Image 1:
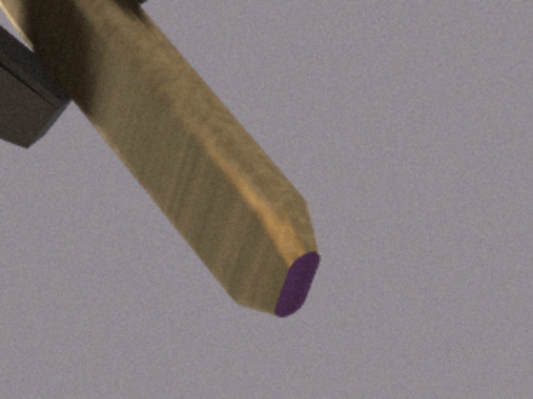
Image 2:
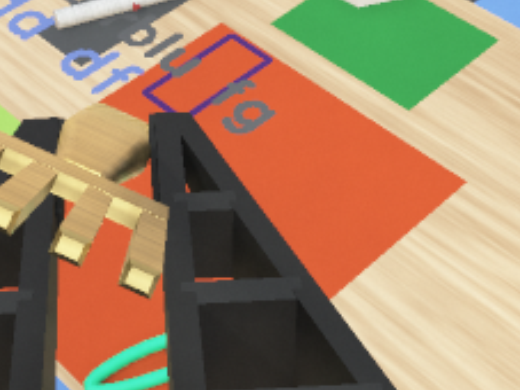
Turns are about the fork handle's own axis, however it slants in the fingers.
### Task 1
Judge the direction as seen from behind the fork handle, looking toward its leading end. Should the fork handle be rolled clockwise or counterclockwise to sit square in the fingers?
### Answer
Counterclockwise
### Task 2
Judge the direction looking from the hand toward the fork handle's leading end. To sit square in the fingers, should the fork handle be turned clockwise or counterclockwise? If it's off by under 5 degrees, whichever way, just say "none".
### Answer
Counterclockwise
